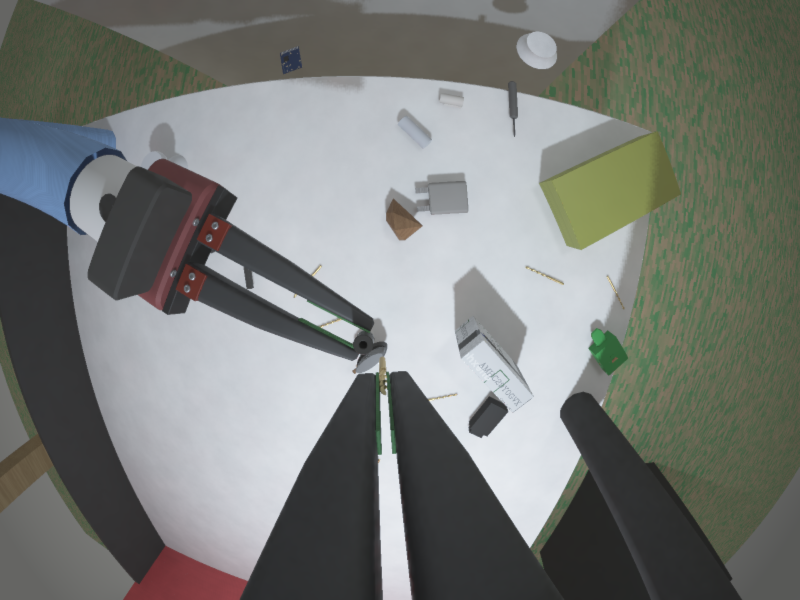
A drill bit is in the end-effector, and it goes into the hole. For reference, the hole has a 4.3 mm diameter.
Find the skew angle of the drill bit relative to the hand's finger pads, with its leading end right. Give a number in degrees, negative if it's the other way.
0
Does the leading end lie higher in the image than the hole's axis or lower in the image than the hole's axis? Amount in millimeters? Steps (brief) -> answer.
Leading end at (382, 359), hole at (363, 344)
Gap along the axis ≈ 8.8 mm
Pushed straight in, it lands at (382, 356)
Its miss has a component of 11.8 px down in the image
Scale that way ≈ 1.85 px/mm
Offset = 11.8 / 1.85 = 6.4 mm
Answer: lower, 6.4 mm
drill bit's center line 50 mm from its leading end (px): (383, 384)
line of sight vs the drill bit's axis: 10°
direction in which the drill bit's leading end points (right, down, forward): [-0.06, 0.00, 1.00]
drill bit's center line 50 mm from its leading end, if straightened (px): (383, 384)
